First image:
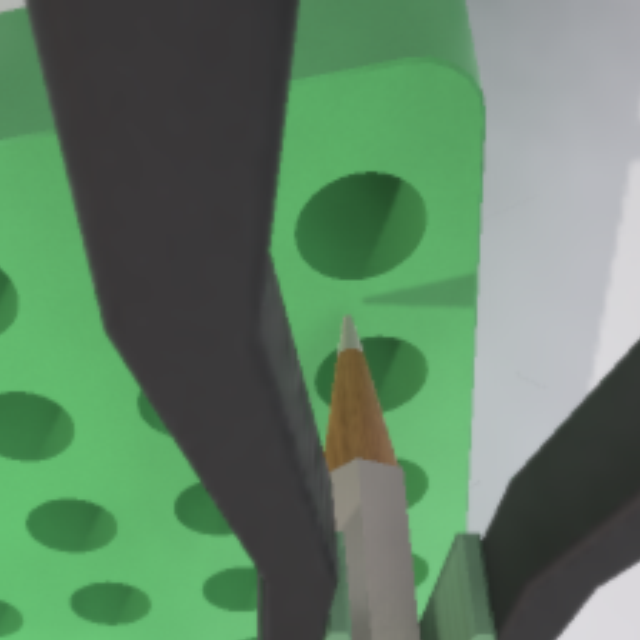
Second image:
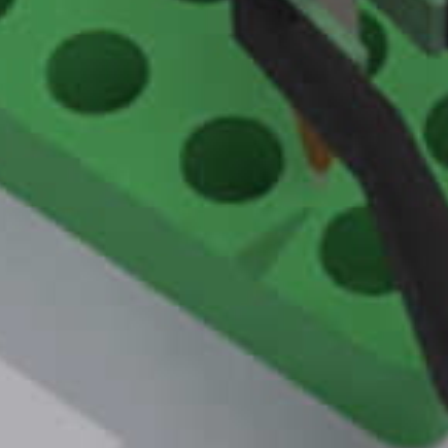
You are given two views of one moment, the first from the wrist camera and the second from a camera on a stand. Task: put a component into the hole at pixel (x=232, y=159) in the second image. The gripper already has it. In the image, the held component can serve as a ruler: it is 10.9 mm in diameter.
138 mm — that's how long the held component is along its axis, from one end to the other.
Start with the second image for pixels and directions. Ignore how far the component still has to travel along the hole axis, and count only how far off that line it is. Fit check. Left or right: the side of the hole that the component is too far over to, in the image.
Right
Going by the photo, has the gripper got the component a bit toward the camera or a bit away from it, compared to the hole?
A bit toward the camera, 7.1 mm.
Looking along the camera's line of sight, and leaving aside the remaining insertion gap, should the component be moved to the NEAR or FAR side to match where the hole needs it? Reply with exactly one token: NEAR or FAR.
FAR
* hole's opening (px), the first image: (370, 377)
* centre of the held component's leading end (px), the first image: (347, 318)
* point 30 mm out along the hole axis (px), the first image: (389, 564)
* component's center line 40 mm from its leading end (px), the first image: (369, 595)
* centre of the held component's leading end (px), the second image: (320, 188)
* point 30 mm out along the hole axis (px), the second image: (224, 35)
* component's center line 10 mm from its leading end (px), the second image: (320, 148)
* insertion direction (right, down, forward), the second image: [-0.04, 0.48, 0.88]
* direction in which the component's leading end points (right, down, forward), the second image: [-0.04, 0.49, 0.87]
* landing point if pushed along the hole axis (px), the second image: (320, 198)
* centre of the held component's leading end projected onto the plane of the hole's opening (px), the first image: (346, 302)
